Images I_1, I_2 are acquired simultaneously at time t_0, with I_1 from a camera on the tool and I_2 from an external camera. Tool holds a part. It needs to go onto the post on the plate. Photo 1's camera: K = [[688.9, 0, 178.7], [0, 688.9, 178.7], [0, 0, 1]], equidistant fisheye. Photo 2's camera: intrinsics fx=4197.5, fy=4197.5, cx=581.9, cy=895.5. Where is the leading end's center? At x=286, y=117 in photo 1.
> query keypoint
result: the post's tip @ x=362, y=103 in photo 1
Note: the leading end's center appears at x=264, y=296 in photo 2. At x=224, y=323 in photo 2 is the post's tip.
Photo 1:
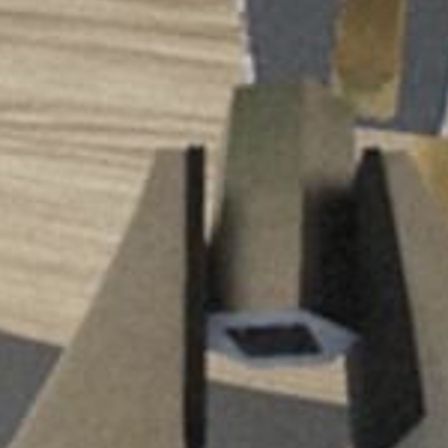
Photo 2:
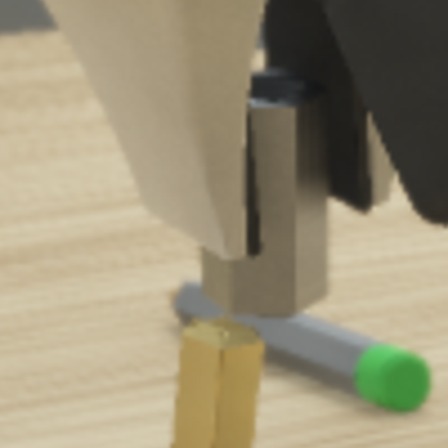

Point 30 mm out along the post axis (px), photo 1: x=308, y=415
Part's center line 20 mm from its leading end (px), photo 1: x=276, y=309
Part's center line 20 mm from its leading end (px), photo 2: x=263, y=114
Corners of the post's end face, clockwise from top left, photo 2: x=189, y=319, x=225, y=313, x=259, y=327, x=223, y=334
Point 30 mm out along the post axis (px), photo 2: x=252, y=38
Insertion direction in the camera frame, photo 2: [-0.13, 0.90, 0.41]
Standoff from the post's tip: 0.15 cm
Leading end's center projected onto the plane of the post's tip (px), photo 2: x=263, y=310
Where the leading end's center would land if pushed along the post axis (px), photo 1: x=289, y=105

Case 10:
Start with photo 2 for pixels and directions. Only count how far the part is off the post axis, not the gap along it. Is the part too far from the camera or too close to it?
Too far from the camera, by 6.1 mm.

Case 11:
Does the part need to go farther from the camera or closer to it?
Closer to the camera, by 6.1 mm.

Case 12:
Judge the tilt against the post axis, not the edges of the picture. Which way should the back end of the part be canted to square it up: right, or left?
It should be canted right.

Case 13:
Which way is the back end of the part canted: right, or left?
It's canted left.

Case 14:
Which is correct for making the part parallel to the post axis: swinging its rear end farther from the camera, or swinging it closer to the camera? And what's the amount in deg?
Farther, 5.9°

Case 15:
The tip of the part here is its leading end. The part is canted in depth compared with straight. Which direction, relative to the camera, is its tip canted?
Away from the camera

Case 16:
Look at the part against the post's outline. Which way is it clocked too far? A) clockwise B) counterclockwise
B

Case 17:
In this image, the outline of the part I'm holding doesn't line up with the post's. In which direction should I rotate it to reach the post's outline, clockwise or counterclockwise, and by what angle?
Clockwise, 13.7°.

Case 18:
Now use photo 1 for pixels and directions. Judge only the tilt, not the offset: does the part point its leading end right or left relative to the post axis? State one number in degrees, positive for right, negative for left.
-8.2

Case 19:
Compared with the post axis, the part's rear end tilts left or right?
Right
